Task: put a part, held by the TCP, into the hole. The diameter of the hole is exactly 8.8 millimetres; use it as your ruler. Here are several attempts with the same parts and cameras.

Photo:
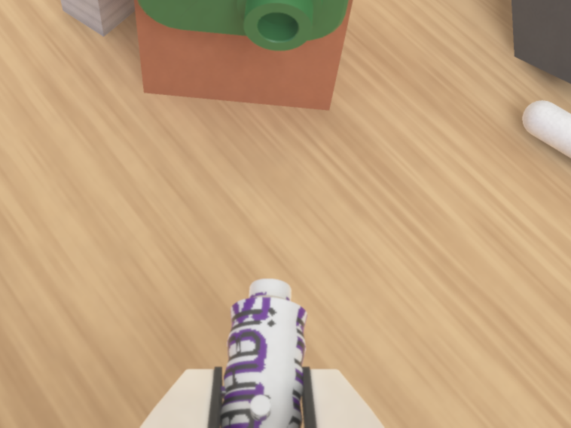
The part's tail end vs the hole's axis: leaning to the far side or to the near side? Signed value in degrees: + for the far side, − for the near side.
0
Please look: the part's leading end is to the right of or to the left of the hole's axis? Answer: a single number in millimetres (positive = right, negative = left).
2.7
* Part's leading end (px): (270, 287)
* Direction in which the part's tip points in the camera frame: [0.07, -0.82, 0.56]

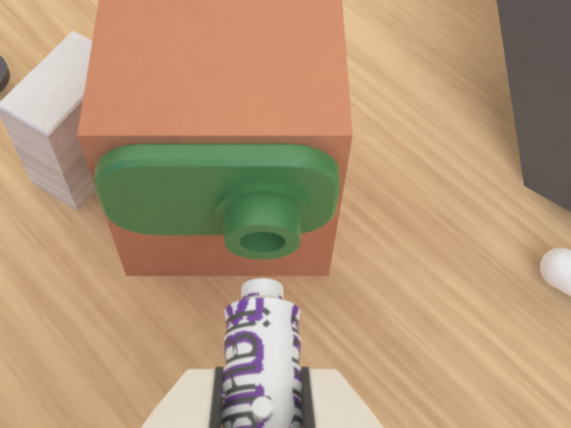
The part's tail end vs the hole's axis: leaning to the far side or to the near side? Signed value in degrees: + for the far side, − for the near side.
0
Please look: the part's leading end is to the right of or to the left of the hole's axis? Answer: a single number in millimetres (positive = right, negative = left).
0.0
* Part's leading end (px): (262, 286)
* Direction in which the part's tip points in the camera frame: [0.00, -0.84, 0.55]

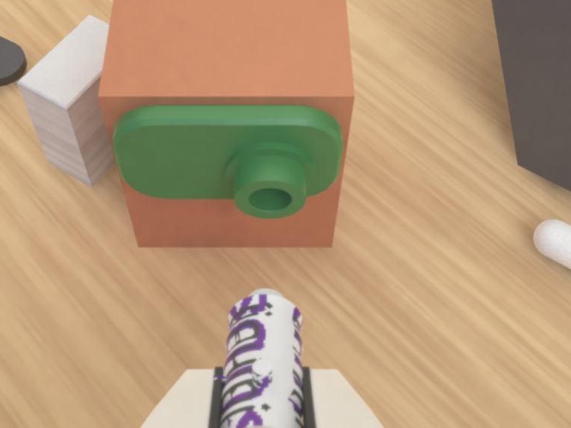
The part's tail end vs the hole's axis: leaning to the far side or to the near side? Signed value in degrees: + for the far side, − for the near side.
-21
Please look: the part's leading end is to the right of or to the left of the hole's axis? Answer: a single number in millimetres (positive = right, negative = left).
-0.9
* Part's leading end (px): (265, 302)
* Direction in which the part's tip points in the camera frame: [0.03, -0.55, 0.84]

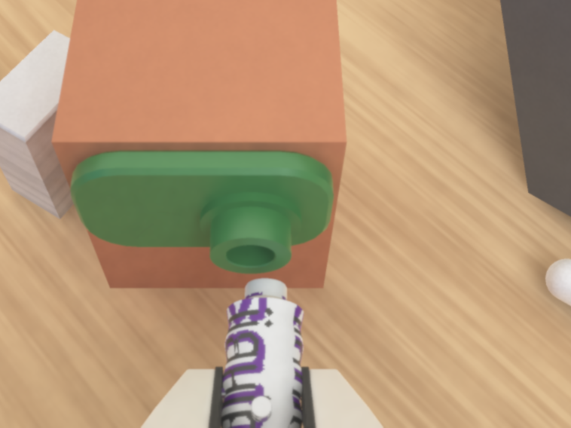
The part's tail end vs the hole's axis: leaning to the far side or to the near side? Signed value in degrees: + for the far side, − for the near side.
0
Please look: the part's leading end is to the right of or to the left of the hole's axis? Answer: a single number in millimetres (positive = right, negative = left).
2.9
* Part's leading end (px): (266, 286)
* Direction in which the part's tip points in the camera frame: [0.03, -0.83, 0.55]

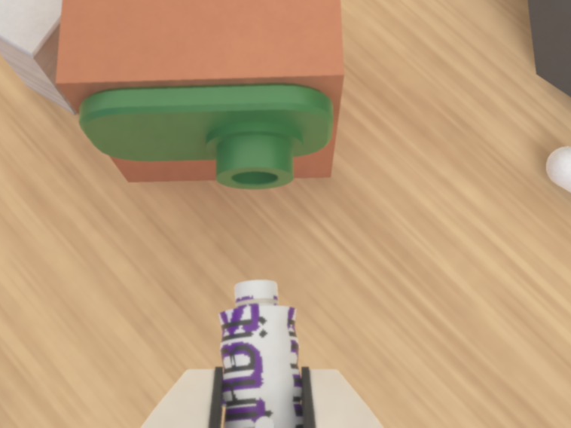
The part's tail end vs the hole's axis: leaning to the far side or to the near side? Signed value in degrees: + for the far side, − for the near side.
-2
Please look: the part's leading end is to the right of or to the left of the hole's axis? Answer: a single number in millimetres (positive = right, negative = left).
0.0
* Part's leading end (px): (255, 284)
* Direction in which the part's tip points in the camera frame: [-0.06, -0.93, 0.35]

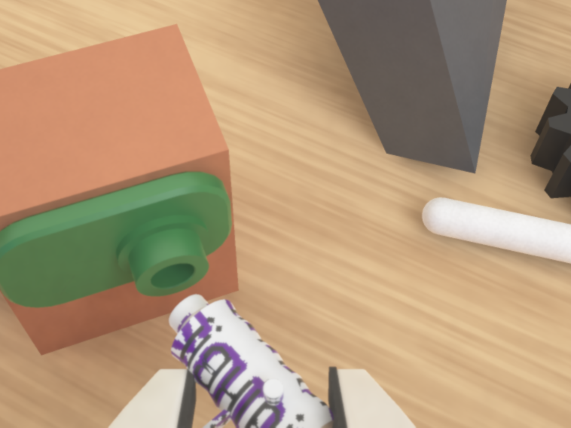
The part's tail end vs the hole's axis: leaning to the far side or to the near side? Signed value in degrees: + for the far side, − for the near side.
-1
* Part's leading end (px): (185, 309)
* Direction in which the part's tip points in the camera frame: [-0.66, -0.59, 0.47]

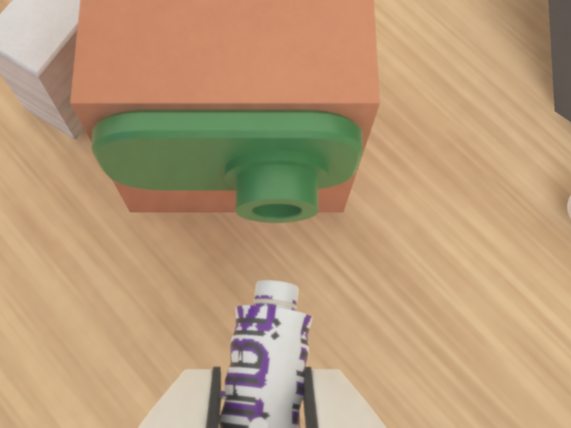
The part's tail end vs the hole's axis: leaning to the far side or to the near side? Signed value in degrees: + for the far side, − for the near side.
1
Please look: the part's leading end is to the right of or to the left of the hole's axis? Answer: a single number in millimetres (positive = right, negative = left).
0.0
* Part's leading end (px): (277, 284)
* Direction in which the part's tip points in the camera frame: [0.13, -0.93, 0.33]
